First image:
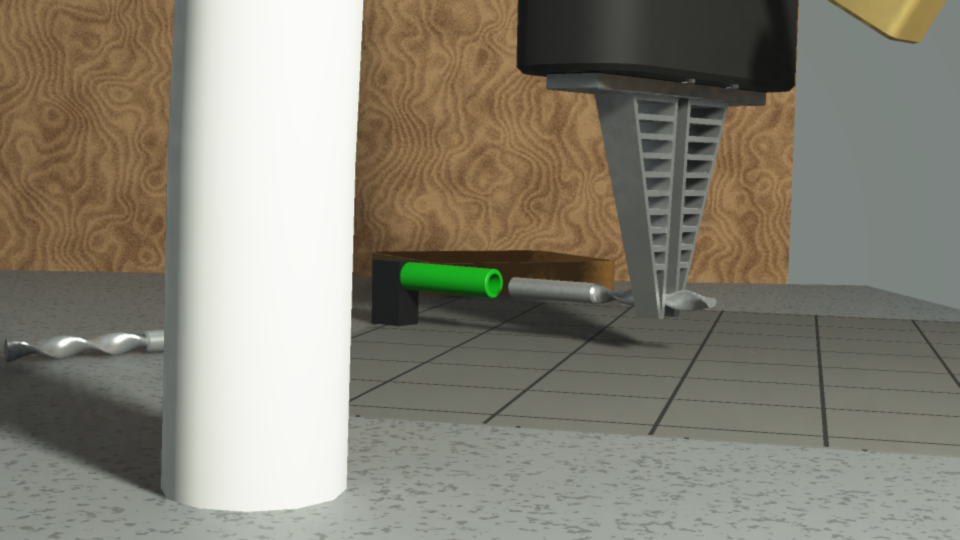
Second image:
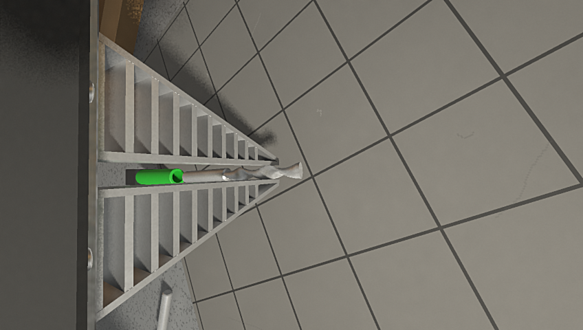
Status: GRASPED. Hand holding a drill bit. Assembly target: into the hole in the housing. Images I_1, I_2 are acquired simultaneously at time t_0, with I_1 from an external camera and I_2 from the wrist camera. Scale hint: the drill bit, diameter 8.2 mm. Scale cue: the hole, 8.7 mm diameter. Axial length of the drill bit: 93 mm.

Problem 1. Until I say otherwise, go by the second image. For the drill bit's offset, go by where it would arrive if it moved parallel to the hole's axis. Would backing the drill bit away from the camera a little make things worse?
Yes
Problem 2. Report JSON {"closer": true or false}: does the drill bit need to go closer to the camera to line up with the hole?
{"closer": true}
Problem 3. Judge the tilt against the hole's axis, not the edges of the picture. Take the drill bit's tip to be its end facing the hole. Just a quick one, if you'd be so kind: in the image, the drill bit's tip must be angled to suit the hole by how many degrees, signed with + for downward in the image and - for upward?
-2°
